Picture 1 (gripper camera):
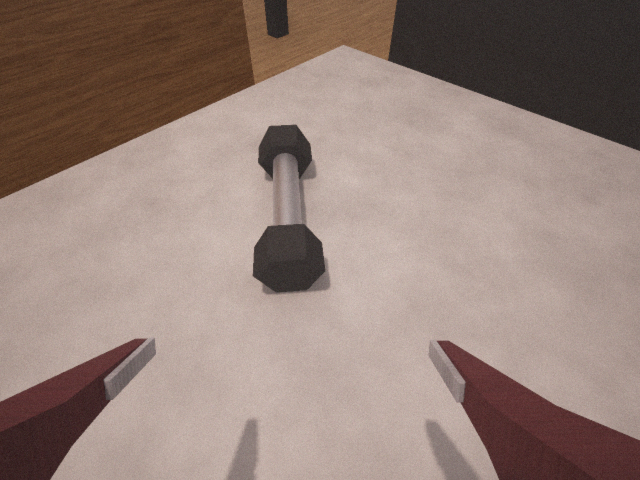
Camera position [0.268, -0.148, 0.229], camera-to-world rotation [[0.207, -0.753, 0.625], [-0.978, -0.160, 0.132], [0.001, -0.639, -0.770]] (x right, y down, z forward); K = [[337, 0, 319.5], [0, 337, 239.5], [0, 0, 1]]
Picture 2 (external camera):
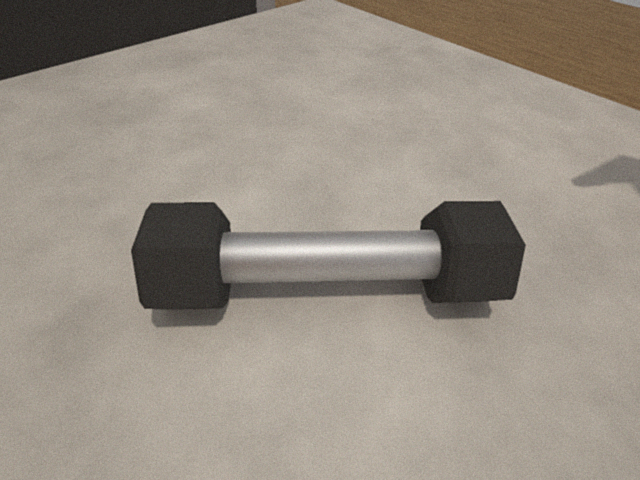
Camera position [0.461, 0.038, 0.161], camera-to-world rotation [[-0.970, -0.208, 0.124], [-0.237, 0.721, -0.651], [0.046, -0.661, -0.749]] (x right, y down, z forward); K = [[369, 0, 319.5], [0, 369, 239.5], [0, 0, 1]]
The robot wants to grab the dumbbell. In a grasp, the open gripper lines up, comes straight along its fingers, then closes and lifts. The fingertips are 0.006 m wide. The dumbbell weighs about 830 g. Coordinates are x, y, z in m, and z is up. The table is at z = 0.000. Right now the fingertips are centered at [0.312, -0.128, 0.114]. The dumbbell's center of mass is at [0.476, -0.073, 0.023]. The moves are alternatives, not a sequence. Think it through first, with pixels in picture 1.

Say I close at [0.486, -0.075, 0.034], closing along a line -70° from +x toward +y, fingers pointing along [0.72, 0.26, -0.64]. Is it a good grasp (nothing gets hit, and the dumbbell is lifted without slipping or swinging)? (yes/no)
Open fingertips: [234, 186] and [343, 177]
Their height above the table: 0.034 m
Way in: clear.
The fingers overlap it by 0.005 m from their tips.
They meet a corner or a slope.
That's too steep for friction to hold.
Answer: no

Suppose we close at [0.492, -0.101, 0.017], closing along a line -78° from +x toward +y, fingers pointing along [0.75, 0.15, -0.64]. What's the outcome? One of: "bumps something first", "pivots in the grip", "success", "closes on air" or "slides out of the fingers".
Open fingertips: [268, 195] and [372, 195]
Their height above the table: 0.017 m
Way in: clear.
The fingers overlap it by 0.031 m from their tips.
Width at the pads: 0.024 m
Once gripped, the pads press on it about 5° from head-on.
Weight: about 830 g
Center of mass: [286, 198]
The pads can hold that.
Answer: success

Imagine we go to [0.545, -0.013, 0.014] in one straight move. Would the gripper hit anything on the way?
Path of the gripper's tip: [292, 346] to [250, 153]
Height above the table: 0.114 m to 0.014 m
After 0.246 m, a finger hits the dumbbell at [301, 158].
Answer: Yes
